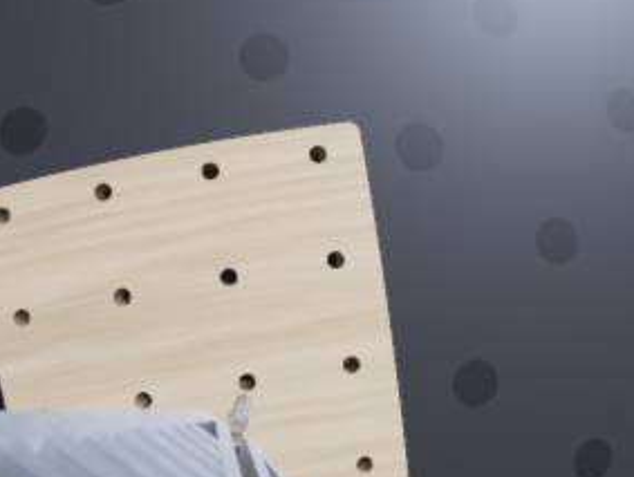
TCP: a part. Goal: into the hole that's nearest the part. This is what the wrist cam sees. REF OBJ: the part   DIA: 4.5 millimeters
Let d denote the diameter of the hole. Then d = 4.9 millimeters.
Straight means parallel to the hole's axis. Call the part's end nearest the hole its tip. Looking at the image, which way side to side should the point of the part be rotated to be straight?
Left

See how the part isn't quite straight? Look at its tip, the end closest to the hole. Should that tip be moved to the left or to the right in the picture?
Left

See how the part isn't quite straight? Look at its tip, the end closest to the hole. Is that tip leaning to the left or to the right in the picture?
Right

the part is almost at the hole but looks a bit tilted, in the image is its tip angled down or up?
its tip is angled down.

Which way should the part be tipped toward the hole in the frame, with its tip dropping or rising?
rising

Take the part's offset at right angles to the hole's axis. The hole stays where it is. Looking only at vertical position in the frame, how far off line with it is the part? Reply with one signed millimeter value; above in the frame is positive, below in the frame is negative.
-3 mm

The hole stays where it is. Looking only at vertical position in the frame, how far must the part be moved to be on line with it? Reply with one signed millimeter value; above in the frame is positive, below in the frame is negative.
+3 mm

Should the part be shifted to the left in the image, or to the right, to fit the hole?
It should be shifted to the right.

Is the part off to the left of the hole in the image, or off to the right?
It's off to the left.

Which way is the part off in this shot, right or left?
It's off to the left.
